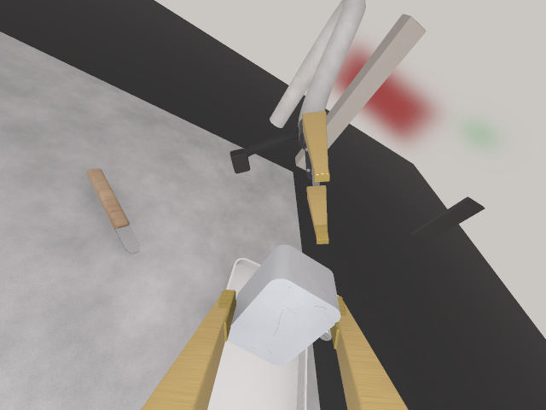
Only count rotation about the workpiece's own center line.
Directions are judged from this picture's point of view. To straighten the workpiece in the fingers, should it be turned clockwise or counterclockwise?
Counterclockwise
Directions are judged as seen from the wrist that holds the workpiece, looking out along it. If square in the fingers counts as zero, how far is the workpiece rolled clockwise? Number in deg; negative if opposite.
32
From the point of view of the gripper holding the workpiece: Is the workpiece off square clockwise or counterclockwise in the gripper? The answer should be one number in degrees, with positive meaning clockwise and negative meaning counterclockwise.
32
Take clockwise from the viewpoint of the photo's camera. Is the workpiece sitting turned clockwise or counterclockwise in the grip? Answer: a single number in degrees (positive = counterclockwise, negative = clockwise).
-32
